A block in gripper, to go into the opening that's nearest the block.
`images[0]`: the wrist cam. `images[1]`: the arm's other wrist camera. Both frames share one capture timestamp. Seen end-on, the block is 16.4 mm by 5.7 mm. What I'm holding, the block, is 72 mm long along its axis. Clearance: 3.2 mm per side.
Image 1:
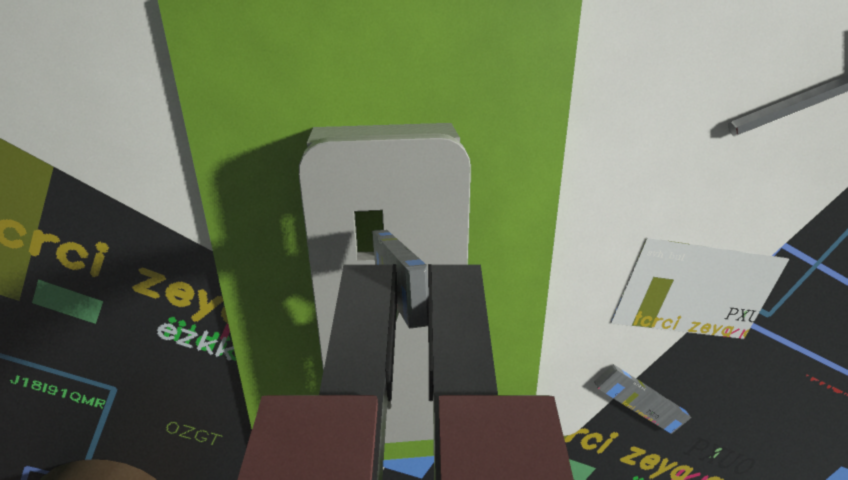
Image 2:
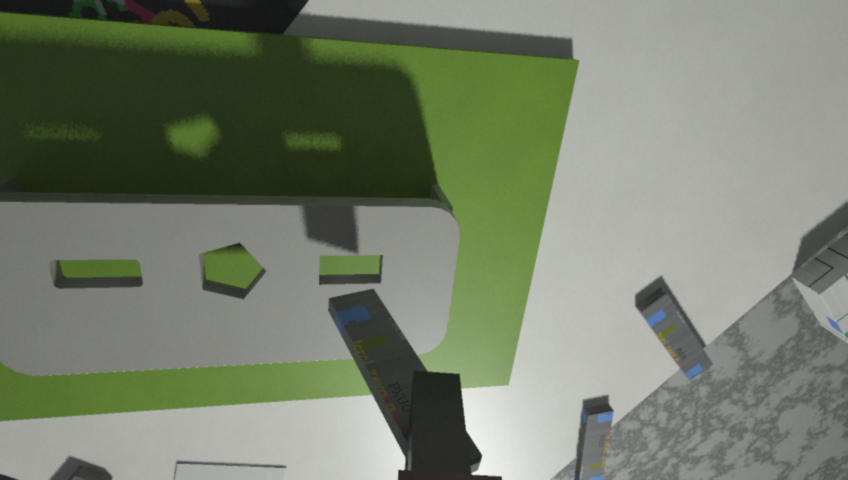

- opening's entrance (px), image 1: [369, 235]
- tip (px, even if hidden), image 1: [381, 250]
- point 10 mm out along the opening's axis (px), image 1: [369, 246]
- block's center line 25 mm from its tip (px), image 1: [390, 262]
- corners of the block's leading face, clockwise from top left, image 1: [374, 232], [384, 231], [387, 268], [377, 269]
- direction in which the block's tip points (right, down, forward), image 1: [-0.22, -0.15, 0.97]
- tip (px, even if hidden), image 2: [350, 297]
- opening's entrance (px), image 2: [351, 269]
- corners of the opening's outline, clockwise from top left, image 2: [319, 255], [383, 255], [381, 283], [319, 284]
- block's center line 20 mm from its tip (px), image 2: [373, 336]
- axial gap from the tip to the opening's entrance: 11.8 mm
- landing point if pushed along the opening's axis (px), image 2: [347, 280]
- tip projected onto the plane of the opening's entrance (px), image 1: [380, 237]
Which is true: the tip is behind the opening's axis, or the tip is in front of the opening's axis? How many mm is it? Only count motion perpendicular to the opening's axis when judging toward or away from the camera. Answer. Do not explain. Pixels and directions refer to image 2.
behind, 4.2 mm
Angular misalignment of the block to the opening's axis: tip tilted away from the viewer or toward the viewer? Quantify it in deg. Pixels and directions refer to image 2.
toward, 11°
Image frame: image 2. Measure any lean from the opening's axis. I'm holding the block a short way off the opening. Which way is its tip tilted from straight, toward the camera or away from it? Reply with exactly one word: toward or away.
toward
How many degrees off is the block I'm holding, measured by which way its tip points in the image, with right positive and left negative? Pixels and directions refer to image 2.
-16°
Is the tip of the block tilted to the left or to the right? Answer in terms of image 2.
The tip is tilted to the left.
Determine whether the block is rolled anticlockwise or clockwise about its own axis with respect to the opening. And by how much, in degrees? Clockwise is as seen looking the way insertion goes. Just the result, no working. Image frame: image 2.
0°
